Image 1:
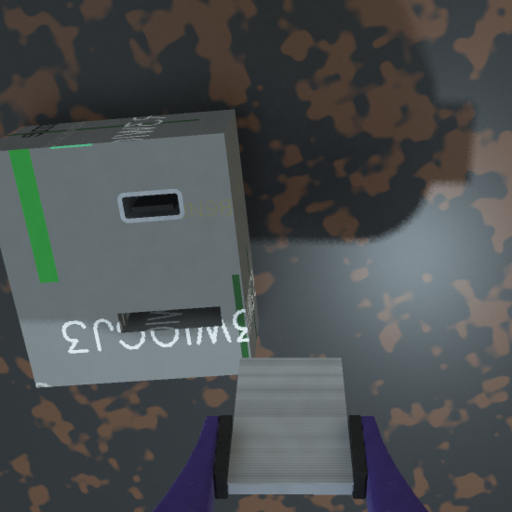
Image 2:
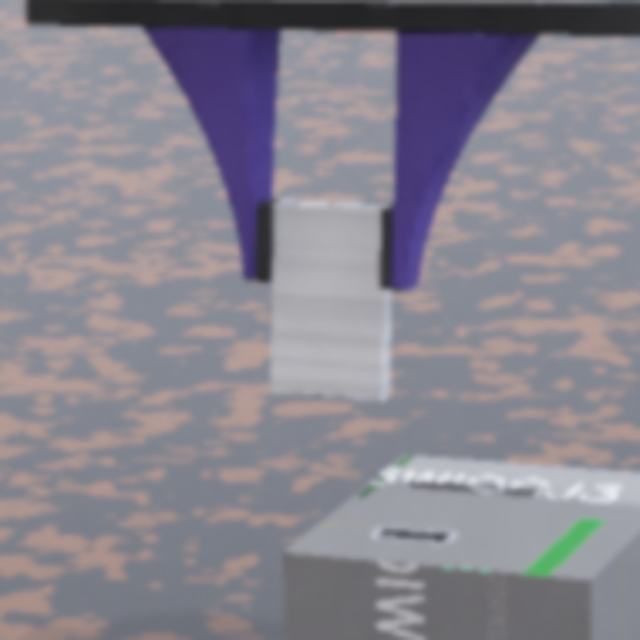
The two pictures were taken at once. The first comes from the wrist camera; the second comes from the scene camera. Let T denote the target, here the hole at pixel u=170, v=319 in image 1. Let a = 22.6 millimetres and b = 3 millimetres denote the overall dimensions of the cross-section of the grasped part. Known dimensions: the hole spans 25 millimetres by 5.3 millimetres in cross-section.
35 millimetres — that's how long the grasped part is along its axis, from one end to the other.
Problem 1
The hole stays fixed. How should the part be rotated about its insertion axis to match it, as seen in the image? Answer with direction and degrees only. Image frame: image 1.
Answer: counterclockwise 5 degrees
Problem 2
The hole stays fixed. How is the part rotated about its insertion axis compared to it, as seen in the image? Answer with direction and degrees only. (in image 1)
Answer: clockwise 5 degrees
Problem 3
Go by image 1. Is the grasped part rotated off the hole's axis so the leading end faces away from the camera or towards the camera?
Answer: towards
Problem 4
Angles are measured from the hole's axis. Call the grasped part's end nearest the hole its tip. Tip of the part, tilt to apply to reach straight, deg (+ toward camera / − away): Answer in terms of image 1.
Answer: -8°
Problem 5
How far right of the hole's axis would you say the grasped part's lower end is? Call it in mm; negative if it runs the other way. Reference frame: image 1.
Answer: 29.3
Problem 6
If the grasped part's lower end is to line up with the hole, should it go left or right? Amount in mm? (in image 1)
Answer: left, 29.3 mm
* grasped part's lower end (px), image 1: (290, 362)
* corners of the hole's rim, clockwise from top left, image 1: (117, 313), (220, 306), (222, 325), (121, 332)
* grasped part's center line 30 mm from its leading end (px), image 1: (290, 466)
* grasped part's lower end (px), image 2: (328, 395)
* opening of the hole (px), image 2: (469, 488)
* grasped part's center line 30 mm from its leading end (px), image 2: (333, 233)
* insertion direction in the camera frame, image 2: [0.08, 0.94, 0.34]
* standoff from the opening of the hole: 14.1 mm
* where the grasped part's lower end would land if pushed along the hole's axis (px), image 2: (330, 467)
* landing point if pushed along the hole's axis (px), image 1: (291, 331)
